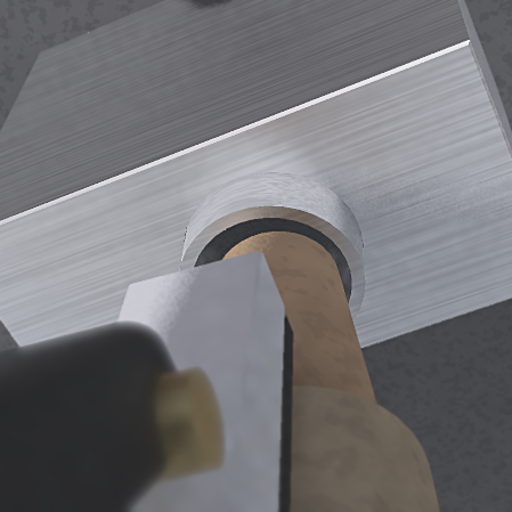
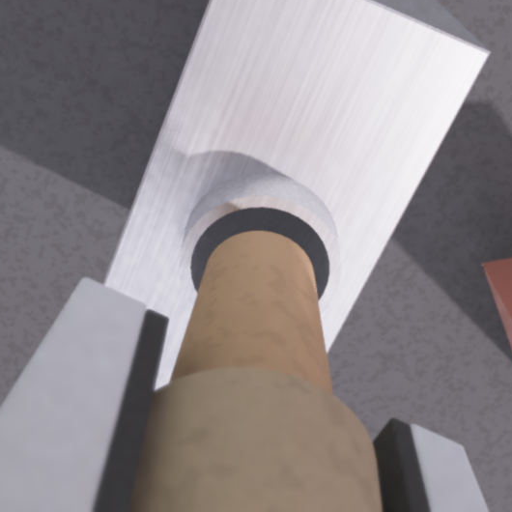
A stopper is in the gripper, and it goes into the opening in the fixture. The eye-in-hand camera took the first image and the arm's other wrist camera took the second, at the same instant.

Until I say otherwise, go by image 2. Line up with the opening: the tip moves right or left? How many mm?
0 mm
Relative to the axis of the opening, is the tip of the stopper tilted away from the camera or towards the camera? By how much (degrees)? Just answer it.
towards, 3.5°
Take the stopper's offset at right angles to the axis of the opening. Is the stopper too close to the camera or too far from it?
Too far
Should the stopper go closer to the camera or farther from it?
Closer
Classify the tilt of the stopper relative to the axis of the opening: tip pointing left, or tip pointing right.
right
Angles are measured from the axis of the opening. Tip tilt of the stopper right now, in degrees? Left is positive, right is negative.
-1.6°
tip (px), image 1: [277, 284]
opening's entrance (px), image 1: [272, 285]
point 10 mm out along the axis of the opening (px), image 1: [269, 345]
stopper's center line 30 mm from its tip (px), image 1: [292, 492]
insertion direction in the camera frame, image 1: [0.00, -0.52, 0.85]
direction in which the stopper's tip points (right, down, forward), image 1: [-0.06, -0.50, 0.86]
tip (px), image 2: [259, 278]
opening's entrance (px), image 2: [260, 270]
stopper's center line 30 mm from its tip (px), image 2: [245, 466]
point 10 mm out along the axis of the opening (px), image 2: [259, 314]
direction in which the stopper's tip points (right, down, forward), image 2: [0.03, -0.49, 0.87]
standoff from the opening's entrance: 1 mm
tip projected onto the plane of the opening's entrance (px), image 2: [259, 275]
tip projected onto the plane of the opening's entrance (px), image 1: [277, 281]
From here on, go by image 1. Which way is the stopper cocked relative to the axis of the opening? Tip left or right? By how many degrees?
left, 3.6°
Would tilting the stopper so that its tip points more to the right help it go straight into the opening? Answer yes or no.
yes
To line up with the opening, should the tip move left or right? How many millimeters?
left, 1 mm
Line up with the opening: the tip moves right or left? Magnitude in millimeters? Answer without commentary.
left, 1 mm
